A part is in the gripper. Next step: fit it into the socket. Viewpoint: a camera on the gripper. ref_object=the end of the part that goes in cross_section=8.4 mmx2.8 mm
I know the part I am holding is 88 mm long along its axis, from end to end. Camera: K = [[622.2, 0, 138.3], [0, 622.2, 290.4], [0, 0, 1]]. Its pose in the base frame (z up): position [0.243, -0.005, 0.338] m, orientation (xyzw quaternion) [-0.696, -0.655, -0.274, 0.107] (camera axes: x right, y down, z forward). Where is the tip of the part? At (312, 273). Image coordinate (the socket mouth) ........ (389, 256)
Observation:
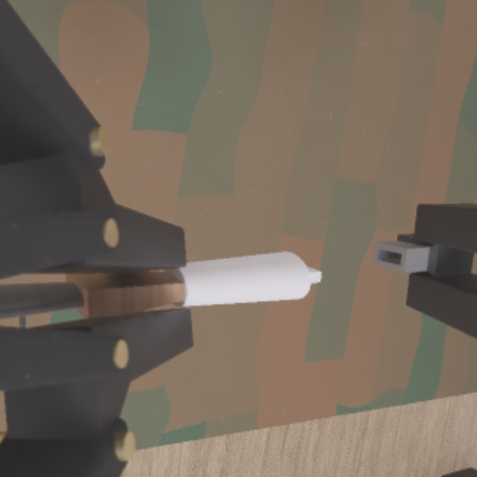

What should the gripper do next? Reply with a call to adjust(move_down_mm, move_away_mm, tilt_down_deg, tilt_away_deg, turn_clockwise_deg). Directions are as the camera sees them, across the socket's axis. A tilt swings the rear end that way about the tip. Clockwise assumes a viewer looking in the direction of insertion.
adjust(-2.8, -1.0, 0, -2, -1)
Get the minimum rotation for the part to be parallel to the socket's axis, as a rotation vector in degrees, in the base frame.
[-2, 0, -1]
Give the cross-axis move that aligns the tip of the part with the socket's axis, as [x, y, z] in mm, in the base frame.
[-2.9, -0.1, 0.3]
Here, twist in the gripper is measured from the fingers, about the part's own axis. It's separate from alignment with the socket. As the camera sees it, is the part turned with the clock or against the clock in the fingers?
with
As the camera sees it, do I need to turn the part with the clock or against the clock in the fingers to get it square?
against
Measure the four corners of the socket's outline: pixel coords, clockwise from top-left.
(378, 248), (401, 254), (400, 265), (377, 259)
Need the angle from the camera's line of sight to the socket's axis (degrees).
48°
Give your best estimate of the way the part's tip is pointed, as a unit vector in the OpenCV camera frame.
[0.95, -0.09, 0.31]
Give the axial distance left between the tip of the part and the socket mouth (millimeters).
24.8 mm
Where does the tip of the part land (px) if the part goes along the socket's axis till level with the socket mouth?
(387, 267)
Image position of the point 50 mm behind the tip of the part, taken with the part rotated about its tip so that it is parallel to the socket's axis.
(133, 287)
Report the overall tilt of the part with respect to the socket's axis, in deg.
2°
